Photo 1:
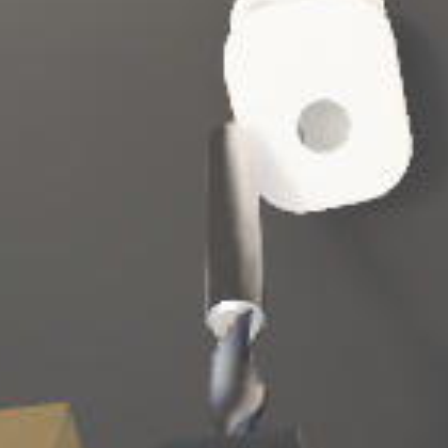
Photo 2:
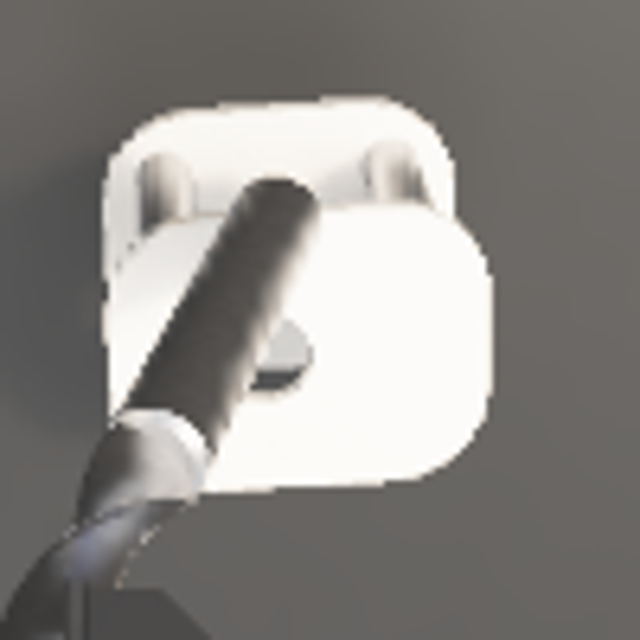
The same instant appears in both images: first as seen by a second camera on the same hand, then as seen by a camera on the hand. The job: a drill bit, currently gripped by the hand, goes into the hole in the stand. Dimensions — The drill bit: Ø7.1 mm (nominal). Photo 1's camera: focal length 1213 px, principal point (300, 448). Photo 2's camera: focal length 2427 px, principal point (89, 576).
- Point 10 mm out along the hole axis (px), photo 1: (325, 149)
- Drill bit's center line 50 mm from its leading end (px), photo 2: (110, 543)
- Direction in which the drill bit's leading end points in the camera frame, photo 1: [-0.05, -0.73, 0.68]
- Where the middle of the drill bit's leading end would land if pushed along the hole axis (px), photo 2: (277, 203)
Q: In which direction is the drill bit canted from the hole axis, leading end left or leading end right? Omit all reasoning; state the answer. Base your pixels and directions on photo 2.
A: Right
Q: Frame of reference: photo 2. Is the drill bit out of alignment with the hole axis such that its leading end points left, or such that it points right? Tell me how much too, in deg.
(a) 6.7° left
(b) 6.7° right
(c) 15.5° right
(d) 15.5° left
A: c
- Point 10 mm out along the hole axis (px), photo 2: (271, 418)
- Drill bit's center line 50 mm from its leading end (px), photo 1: (237, 383)
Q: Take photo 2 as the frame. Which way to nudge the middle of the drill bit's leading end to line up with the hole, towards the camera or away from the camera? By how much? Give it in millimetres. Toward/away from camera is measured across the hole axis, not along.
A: Away, 13.0 mm
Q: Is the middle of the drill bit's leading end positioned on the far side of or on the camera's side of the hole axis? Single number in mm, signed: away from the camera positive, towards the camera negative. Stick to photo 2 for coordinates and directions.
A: -13.0
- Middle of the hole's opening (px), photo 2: (262, 359)
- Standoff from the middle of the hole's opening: 2.3 mm
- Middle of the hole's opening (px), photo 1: (323, 127)
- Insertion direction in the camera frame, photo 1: [-0.01, -0.53, 0.85]
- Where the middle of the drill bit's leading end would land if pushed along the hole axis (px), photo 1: (232, 136)
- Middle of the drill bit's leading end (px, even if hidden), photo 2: (279, 216)
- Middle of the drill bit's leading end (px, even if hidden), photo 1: (231, 141)
